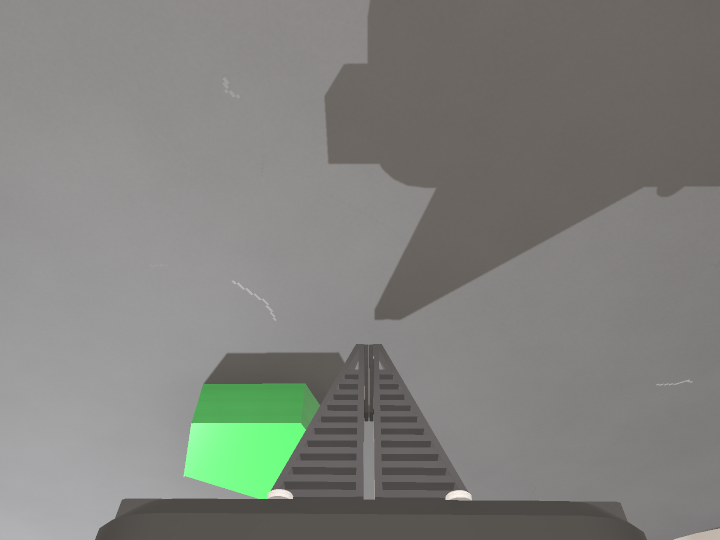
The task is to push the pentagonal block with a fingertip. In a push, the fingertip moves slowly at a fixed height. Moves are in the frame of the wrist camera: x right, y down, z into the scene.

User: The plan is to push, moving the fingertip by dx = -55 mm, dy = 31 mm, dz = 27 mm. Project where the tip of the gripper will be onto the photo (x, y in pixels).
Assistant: [207, 425]

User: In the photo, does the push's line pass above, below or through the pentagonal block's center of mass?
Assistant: Above it

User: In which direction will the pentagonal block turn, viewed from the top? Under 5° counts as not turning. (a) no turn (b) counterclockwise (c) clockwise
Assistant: b

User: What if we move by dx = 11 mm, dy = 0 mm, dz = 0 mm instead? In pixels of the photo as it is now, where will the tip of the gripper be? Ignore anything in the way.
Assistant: [406, 349]
